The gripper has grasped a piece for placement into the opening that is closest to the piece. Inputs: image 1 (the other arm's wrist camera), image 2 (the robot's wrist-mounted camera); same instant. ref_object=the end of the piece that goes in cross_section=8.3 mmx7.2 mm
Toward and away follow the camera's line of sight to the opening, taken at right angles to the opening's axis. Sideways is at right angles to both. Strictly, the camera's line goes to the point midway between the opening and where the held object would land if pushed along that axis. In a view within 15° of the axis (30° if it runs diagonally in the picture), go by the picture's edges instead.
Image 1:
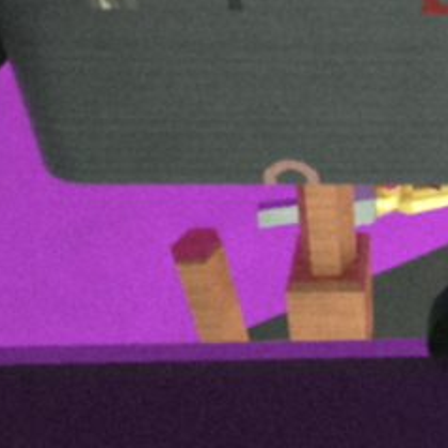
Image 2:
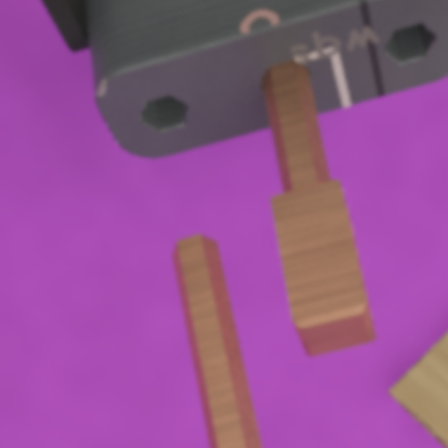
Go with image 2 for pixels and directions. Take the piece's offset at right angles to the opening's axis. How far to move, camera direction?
2.5 mm toward the camera.
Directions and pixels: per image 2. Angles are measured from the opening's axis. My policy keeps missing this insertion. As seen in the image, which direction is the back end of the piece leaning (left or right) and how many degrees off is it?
Right, 3 degrees
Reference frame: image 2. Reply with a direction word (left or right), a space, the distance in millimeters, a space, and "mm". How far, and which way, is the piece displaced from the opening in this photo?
right 1.8 mm
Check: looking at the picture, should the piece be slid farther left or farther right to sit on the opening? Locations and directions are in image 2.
Farther left
